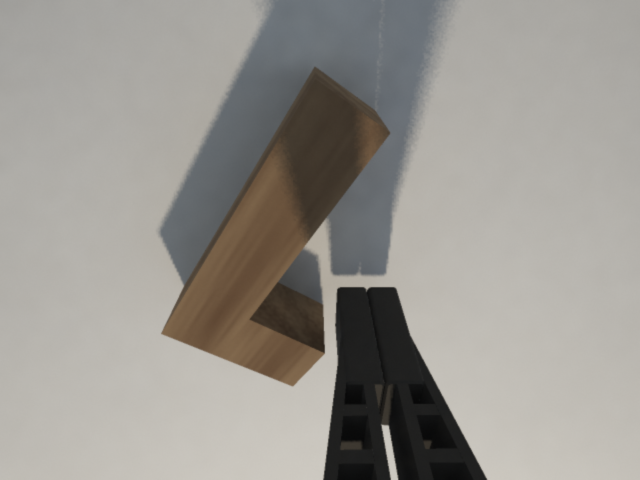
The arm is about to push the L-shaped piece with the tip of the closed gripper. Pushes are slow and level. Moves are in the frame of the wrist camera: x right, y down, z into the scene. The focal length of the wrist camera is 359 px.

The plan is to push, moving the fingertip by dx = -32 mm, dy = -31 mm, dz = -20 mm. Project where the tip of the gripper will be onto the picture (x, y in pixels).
(243, 193)

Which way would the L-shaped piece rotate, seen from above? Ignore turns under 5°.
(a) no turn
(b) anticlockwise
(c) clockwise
b

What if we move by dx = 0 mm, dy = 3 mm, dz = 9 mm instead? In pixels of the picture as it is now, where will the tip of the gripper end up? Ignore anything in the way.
(361, 311)

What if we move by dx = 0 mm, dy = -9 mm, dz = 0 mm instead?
(364, 276)
